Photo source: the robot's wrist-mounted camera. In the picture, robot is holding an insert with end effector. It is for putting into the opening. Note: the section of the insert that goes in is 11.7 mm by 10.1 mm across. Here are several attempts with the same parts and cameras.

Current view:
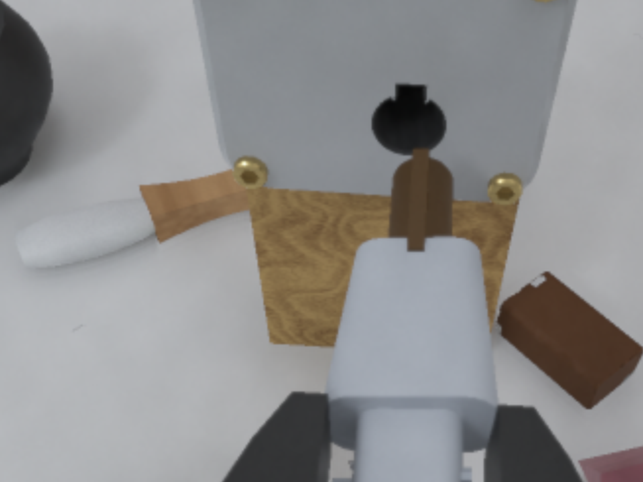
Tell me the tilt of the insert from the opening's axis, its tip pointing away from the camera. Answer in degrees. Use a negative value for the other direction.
0
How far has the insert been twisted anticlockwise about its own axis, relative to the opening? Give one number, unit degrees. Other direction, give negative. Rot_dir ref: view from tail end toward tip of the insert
6
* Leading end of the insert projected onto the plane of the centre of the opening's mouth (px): (424, 143)

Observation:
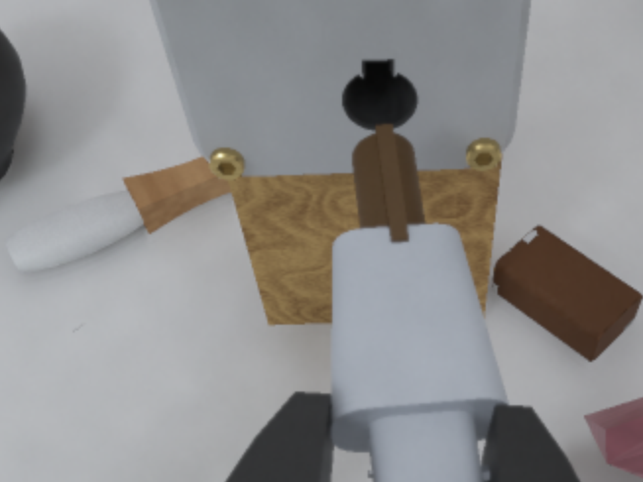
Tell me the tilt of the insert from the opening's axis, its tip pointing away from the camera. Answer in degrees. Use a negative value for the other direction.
-4
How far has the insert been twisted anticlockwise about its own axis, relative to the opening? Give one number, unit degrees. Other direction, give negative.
-4
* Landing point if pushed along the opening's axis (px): (381, 100)

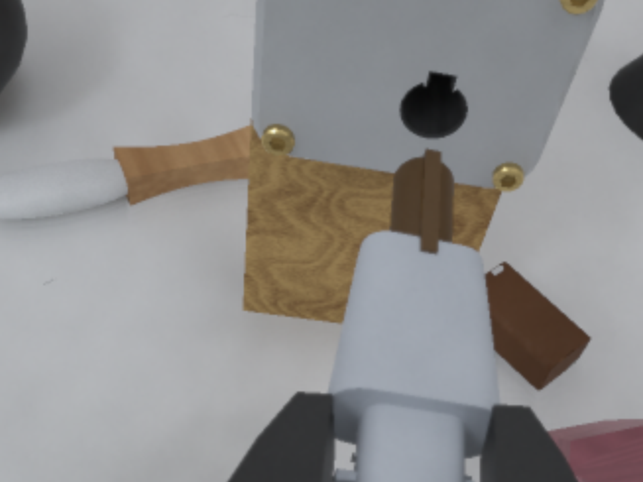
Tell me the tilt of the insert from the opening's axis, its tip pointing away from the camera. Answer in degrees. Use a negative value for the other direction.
0
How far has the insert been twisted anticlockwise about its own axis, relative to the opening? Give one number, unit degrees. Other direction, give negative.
-2
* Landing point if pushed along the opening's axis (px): (424, 87)

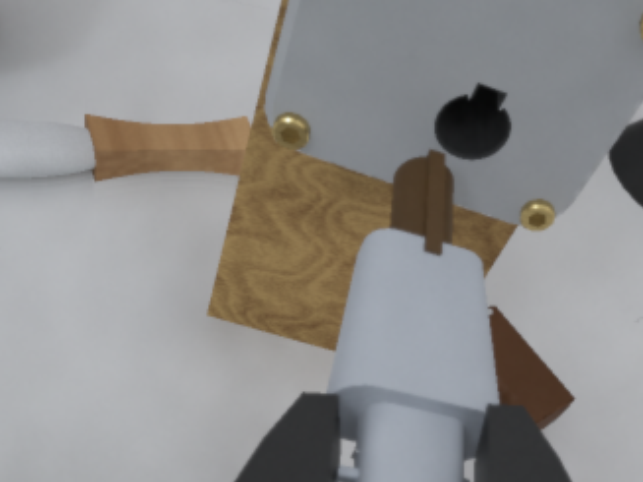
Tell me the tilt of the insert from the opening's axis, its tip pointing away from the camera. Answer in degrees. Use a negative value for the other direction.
-3
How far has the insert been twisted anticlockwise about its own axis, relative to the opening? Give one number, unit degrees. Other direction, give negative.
0
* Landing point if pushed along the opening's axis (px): (426, 153)

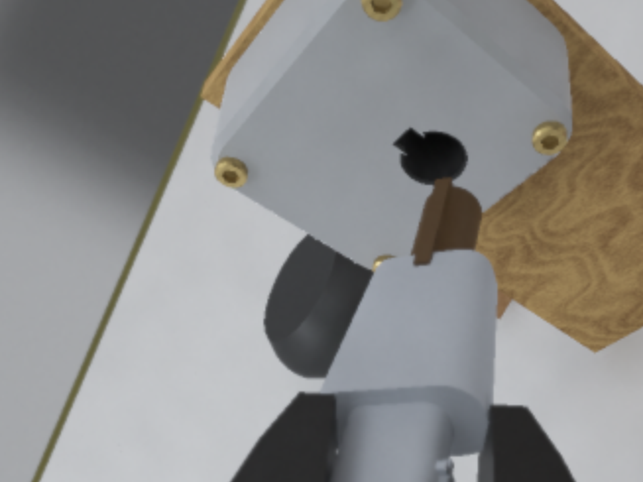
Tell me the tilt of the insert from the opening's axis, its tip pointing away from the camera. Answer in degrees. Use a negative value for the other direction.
7
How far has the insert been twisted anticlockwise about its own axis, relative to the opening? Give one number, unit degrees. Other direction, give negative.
-32
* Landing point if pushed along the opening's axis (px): (455, 142)

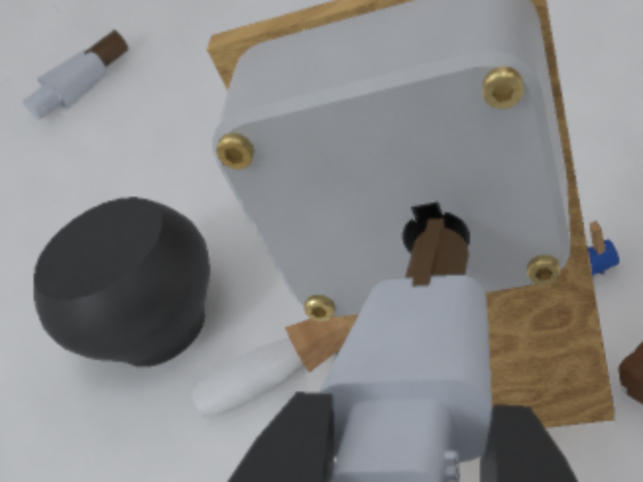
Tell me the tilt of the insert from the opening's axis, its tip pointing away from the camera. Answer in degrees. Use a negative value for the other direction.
13
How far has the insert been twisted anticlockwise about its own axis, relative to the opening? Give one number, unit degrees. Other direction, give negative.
-7
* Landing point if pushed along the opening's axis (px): (442, 231)

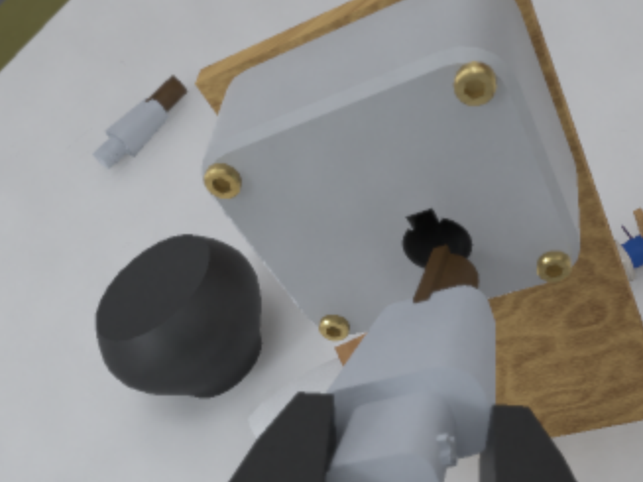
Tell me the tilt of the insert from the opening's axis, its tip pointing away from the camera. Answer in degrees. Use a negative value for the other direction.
19
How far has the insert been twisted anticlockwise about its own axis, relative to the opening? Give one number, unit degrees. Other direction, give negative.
-2
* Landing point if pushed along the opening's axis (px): (452, 269)

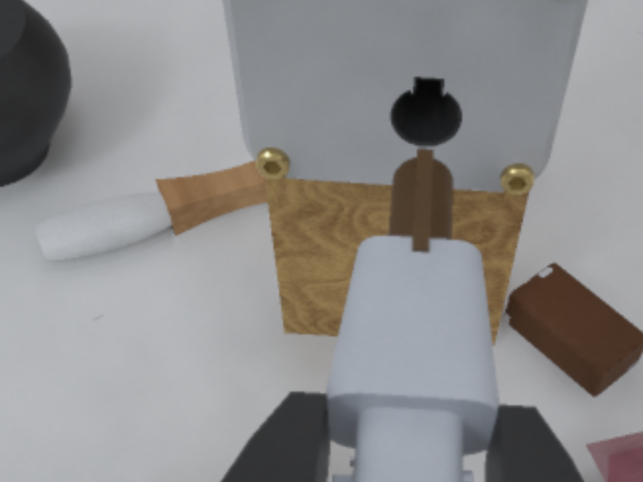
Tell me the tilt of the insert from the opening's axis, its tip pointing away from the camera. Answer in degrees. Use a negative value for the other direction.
0
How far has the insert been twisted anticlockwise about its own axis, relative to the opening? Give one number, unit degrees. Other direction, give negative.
0
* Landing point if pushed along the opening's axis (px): (426, 117)
